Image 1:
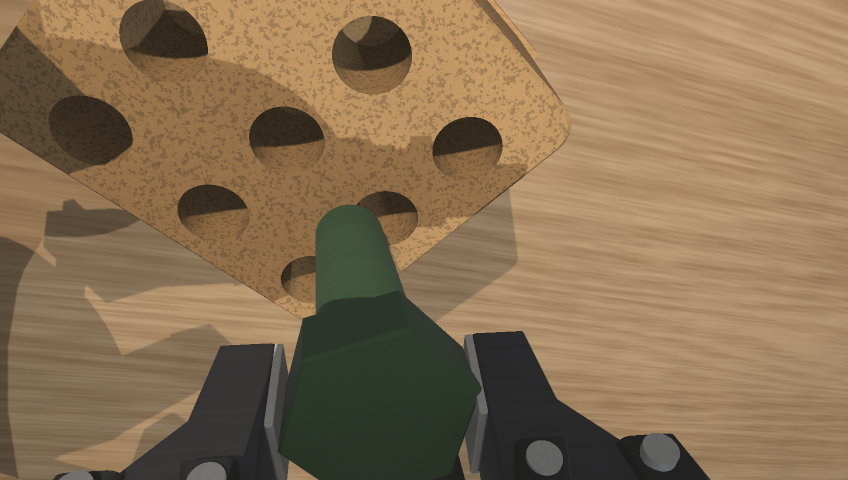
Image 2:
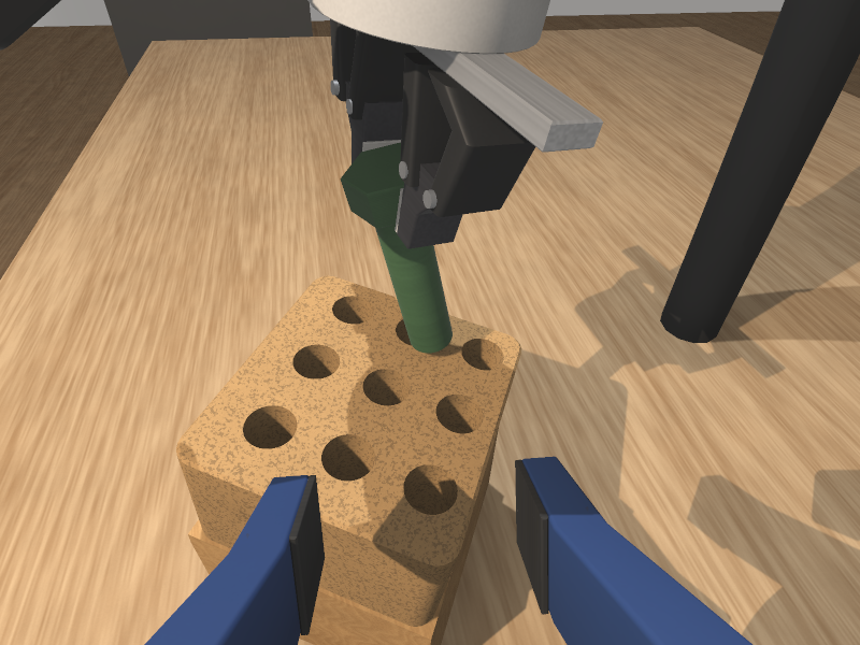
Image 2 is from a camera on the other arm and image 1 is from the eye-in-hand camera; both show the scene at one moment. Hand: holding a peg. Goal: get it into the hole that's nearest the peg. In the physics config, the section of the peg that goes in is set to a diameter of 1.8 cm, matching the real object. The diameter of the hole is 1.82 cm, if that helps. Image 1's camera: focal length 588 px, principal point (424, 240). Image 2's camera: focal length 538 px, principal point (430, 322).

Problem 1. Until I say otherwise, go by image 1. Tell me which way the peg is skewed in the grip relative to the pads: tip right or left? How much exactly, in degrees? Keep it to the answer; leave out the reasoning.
5° left
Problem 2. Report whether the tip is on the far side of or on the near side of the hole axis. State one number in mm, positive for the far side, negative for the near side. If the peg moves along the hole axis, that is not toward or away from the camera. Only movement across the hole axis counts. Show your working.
Image 1: tip at (349, 234), hole at (385, 219)
Image 2: tip at (431, 339), hole at (416, 331)
Let g be the gap along the axis, d the offset away from image 1's camera, and s the offset to the right in image 1
s ≈ -9.8 mm
In image 1 it looks 3.5 mm out along the axis: 0.57 g + 0.82 d + 0.04 s = 3.5
In image 2 it looks 6.8 mm across the axis (right is positive): 0.85 d - 0.52 s = 6.8
Solving: g = 3.9 mm, d = 2.0 mm
Answer: 2.0
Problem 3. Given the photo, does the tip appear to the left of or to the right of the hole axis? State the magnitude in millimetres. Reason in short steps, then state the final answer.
Tip at (349, 234), hole at (385, 219)
Gap along the axis ≈ 3.9 mm
Pushed straight in, it lands at (349, 226)
Its miss has a component of 35.8 px left
Scale that way ≈ 3.66 px/mm
Offset = 35.8 / 3.66 = 9.8 mm
Answer: 9.8 mm left
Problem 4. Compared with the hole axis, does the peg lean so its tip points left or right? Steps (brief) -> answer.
Tip at (349, 234)
50 mm back along its center line: (363, 318)
If it were straight, that would be at (346, 380)
The difference has a component of 19.5 px right
At about 5.14 px/mm, that's 19.5 / 5.14 = 3.8 mm
Its back end leans asin(3.8 / 50) = 4° that way, so its tip points left
Answer: left
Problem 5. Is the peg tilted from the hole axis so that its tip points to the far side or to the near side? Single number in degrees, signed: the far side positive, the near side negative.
17
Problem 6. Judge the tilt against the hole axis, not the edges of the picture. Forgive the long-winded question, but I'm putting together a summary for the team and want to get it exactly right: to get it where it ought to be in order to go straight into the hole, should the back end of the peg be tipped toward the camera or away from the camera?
Away
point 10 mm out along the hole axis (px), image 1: (386, 241)
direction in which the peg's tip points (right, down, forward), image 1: [-0.17, -0.33, 0.93]
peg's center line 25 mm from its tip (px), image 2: (420, 297)
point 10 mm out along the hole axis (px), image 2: (419, 314)
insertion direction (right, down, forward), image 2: [-0.13, 0.72, 0.68]
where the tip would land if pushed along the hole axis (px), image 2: (430, 345)
